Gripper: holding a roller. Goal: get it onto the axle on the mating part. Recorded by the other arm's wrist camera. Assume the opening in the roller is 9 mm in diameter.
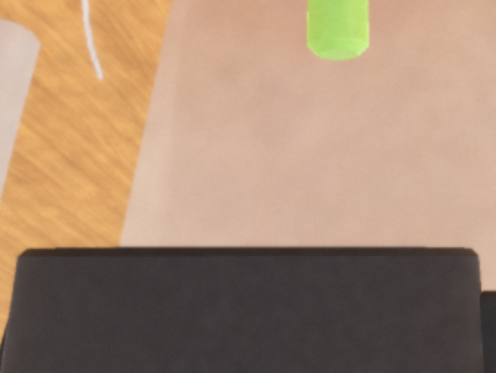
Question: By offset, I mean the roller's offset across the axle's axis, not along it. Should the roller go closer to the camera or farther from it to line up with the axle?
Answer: Closer
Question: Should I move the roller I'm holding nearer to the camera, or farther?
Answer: I should move it nearer.
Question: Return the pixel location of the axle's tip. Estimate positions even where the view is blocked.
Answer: [337, 54]
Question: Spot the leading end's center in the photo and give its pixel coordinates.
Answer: [254, 248]
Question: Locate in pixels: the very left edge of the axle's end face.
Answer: [317, 54]
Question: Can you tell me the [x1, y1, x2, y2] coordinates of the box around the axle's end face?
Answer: [317, 49, 358, 59]
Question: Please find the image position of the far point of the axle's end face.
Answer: [336, 59]
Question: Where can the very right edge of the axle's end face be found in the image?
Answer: [358, 55]
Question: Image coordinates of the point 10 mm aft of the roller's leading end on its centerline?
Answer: [251, 346]
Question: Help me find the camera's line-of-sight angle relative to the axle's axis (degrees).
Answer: 76
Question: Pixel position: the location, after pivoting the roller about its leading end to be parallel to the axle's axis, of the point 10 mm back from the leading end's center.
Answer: [250, 346]
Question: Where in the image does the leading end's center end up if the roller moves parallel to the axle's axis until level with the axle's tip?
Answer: [261, 71]
